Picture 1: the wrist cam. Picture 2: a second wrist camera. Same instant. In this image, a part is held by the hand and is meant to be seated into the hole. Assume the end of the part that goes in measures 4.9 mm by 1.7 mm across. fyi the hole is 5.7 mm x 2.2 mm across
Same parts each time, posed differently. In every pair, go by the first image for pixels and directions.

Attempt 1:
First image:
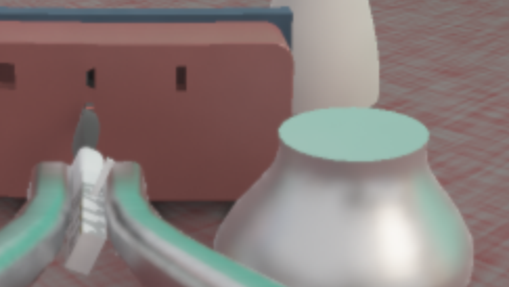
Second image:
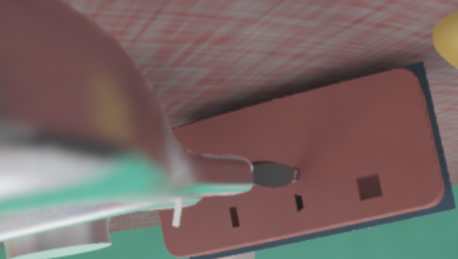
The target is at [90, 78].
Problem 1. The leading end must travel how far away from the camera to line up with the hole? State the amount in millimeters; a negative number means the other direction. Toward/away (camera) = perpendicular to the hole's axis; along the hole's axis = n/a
-8.1
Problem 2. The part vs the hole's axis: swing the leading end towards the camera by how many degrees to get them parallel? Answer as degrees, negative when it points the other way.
3

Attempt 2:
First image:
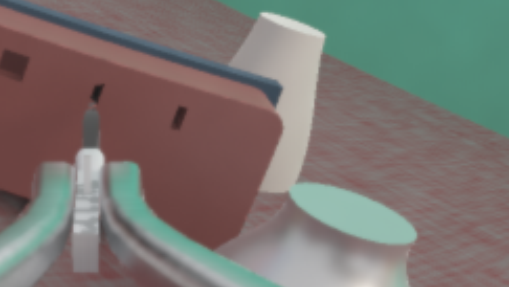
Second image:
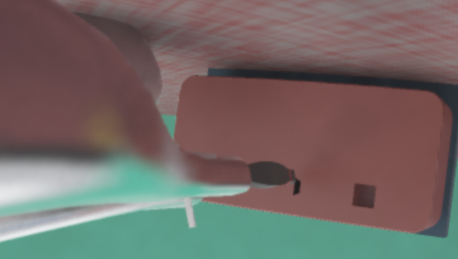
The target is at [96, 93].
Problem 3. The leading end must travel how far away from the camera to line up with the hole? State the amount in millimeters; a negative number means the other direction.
-2.9
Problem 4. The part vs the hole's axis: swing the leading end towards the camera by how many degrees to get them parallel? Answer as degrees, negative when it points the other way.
1
